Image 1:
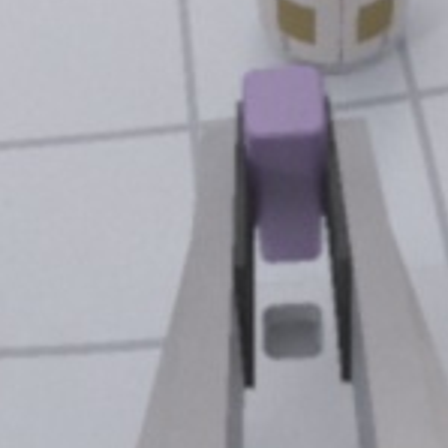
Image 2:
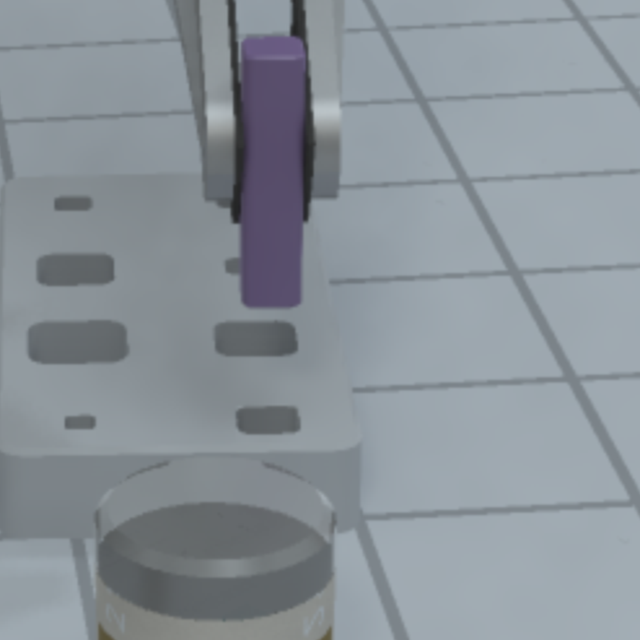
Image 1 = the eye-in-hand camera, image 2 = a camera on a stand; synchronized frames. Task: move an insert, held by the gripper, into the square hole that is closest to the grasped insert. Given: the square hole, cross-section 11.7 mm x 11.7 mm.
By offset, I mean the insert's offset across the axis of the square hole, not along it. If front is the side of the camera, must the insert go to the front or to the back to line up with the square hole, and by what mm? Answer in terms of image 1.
To the front, 9 mm.
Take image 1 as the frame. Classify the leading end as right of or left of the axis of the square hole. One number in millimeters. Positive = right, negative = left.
1
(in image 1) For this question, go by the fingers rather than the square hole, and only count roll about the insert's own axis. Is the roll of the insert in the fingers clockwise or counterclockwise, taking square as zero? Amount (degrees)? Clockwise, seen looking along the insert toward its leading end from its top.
0°
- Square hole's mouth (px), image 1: [292, 330]
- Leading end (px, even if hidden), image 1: [290, 235]
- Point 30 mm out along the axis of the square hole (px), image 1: [289, 282]
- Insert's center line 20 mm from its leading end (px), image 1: [288, 188]
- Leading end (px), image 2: [270, 296]
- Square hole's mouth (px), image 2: [267, 419]
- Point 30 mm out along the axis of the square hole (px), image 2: [269, 274]
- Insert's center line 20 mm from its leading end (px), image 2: [271, 195]
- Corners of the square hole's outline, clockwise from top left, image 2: [234, 405], [296, 404], [301, 432], [238, 433]
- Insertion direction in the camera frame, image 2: [0.04, 0.90, 0.43]
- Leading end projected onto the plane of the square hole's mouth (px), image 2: [268, 441]
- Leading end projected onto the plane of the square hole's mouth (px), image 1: [293, 288]
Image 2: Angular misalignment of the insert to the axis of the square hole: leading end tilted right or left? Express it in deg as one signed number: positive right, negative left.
0
